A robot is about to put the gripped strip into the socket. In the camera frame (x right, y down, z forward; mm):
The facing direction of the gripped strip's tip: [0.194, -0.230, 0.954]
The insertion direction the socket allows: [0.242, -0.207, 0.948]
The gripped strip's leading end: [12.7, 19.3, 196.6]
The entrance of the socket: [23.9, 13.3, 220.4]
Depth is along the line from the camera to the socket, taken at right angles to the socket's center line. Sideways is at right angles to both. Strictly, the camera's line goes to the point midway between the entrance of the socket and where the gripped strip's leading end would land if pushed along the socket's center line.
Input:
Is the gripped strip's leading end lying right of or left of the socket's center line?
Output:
left

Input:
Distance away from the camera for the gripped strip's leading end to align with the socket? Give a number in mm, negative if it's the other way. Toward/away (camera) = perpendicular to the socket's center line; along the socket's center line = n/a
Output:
-3.0

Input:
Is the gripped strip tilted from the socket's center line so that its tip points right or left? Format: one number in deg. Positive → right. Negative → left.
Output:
-3
